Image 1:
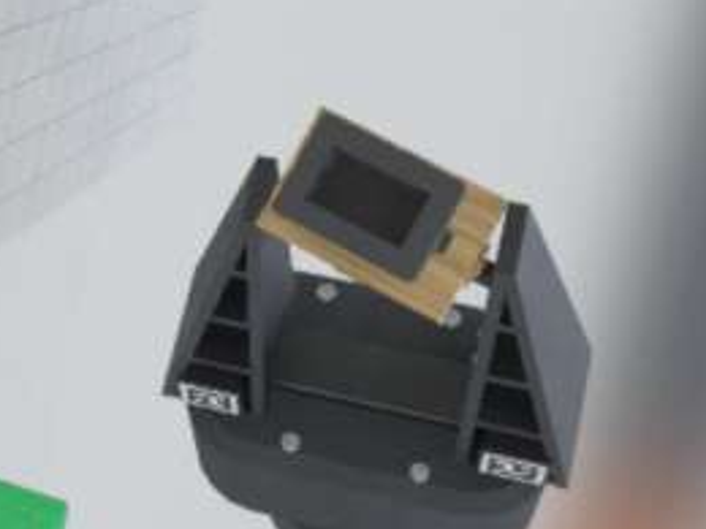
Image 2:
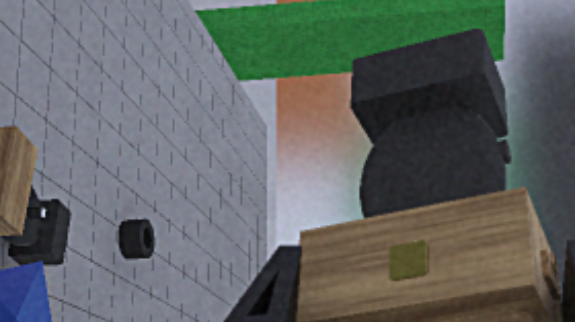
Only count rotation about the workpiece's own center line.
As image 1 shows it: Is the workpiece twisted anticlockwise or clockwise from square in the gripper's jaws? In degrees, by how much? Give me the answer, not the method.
clockwise, 17°
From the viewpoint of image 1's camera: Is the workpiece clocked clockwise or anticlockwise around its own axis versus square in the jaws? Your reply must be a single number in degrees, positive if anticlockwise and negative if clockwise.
-17
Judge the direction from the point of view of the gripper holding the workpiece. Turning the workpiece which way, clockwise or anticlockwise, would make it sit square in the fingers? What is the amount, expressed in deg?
clockwise, 17°
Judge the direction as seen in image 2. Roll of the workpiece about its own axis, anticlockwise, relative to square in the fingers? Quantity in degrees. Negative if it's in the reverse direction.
+17
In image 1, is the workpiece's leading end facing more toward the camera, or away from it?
toward
